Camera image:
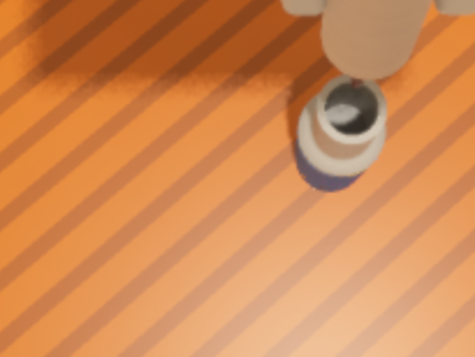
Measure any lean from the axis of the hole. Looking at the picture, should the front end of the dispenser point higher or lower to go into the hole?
higher
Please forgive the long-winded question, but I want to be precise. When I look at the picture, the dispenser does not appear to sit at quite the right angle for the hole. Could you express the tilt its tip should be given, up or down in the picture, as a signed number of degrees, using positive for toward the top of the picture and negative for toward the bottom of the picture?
+5°
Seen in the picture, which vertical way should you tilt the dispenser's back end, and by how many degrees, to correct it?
Down, 5°
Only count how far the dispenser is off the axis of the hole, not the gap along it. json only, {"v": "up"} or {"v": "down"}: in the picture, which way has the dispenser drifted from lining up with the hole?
{"v": "up"}
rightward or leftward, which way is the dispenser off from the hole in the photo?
rightward
